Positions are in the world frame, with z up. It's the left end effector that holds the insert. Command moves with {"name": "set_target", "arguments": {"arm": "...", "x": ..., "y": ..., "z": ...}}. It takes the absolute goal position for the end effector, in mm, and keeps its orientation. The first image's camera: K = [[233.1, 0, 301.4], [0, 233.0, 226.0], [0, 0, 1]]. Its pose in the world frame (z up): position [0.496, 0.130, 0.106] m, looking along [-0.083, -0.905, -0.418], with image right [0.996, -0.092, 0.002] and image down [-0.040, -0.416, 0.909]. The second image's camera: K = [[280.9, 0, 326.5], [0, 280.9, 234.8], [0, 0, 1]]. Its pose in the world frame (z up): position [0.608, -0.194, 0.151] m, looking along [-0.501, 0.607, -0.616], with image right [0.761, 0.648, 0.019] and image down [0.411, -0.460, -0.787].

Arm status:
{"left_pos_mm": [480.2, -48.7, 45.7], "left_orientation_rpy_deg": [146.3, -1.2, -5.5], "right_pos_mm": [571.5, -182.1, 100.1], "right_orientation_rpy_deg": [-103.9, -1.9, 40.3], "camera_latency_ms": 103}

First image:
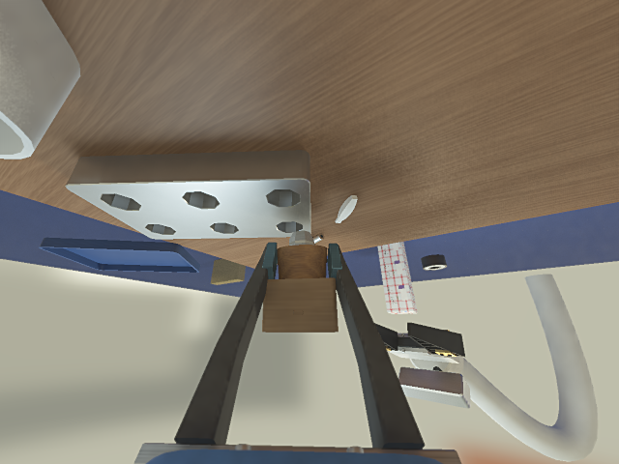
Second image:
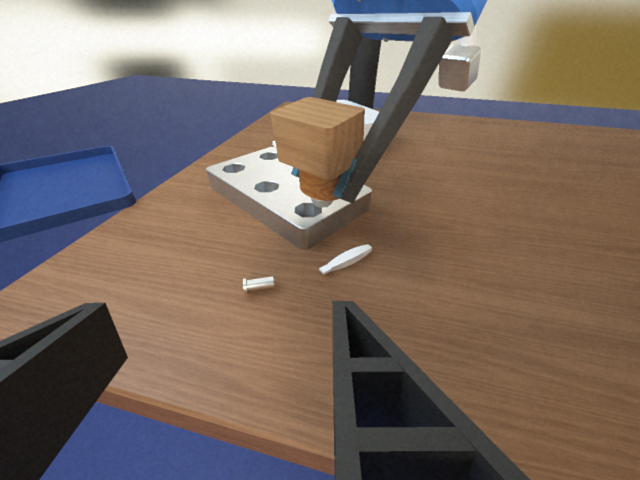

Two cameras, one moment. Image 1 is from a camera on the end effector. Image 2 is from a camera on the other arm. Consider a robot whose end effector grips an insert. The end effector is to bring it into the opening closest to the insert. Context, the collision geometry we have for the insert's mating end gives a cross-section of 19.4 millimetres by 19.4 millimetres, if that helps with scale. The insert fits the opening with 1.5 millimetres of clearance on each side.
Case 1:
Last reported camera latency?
103 ms
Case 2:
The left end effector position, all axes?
[480.2, -48.7, 45.7]
